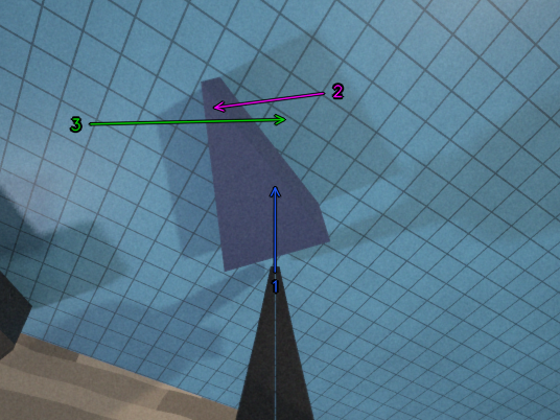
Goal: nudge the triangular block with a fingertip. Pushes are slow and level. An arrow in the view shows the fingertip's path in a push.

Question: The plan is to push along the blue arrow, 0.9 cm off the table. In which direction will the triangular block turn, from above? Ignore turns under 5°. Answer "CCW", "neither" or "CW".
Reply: CCW

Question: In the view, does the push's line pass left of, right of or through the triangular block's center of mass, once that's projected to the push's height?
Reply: Right of it

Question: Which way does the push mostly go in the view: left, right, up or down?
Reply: up

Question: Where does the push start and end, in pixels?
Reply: From (275, 272) to (275, 187)
